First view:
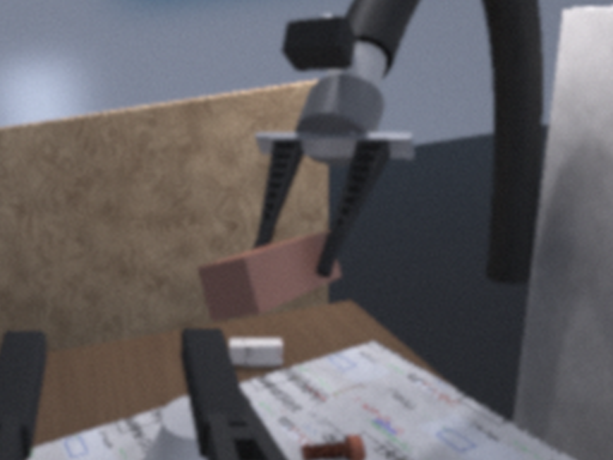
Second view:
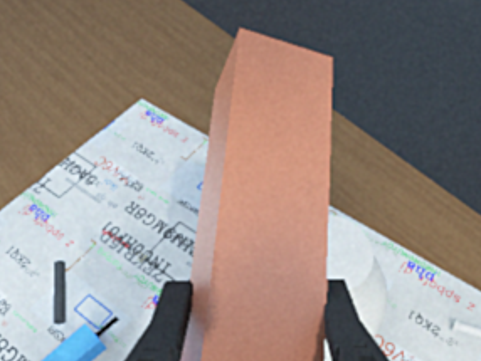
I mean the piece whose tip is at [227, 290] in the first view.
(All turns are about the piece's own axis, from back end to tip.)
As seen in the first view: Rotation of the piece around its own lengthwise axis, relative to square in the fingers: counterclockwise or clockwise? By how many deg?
19° counterclockwise
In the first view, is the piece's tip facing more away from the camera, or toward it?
toward
